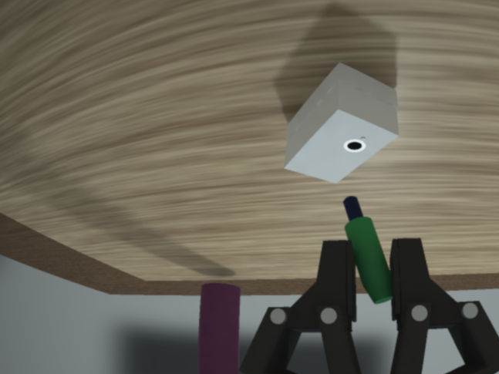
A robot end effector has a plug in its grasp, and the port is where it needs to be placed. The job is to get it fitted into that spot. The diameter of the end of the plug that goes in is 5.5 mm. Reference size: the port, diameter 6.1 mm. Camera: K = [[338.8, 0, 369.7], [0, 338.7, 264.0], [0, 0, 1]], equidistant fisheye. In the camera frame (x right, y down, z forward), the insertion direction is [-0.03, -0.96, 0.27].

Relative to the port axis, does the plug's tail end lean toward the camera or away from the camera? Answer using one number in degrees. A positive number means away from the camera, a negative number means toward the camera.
-4
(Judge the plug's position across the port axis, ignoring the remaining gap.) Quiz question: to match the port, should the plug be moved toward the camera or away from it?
Away from it
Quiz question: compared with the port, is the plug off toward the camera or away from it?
Toward it
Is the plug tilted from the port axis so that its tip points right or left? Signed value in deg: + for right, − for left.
-16
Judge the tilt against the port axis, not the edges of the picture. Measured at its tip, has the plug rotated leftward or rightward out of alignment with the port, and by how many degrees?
Leftward, 16°
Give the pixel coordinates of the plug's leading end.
[349, 198]
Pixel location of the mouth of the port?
[354, 145]
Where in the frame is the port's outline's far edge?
[354, 150]
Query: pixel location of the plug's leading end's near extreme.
[349, 195]
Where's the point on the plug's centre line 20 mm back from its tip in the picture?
[365, 246]
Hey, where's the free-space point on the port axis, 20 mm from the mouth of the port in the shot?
[355, 188]
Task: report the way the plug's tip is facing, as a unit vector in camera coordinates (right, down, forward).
[-0.30, -0.90, 0.31]
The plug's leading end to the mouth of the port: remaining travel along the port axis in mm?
26 mm
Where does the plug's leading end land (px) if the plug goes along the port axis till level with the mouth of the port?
[349, 142]
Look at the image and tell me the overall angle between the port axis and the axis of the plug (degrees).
16°
